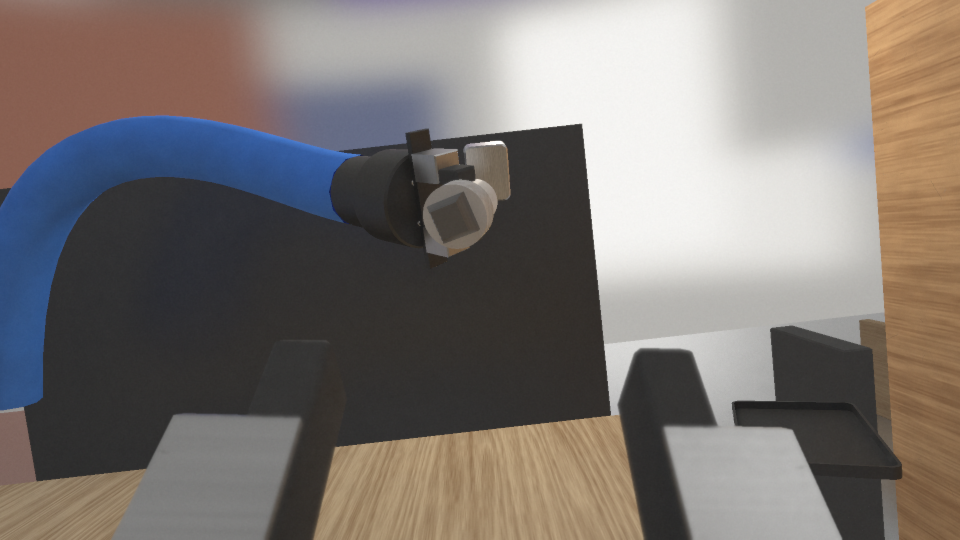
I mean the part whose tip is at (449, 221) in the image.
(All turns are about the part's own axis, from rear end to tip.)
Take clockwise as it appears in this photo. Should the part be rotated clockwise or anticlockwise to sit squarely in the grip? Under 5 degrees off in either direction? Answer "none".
Clockwise
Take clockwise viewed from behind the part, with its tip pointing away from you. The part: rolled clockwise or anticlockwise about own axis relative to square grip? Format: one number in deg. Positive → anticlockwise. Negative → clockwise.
-19
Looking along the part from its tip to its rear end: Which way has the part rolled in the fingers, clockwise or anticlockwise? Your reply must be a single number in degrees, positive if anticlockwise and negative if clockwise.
19
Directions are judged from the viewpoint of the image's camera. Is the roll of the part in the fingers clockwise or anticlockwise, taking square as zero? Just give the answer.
Anticlockwise
